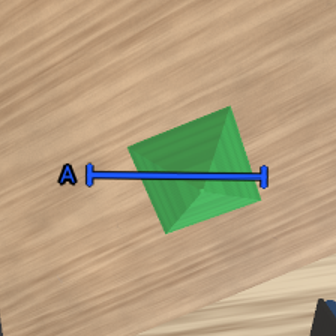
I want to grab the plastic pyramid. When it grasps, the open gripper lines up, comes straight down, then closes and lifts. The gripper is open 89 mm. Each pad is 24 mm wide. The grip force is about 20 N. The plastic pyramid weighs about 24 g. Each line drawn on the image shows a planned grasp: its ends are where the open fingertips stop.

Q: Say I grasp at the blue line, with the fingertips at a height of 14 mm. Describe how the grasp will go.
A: It slips out of the fingers as they lift.
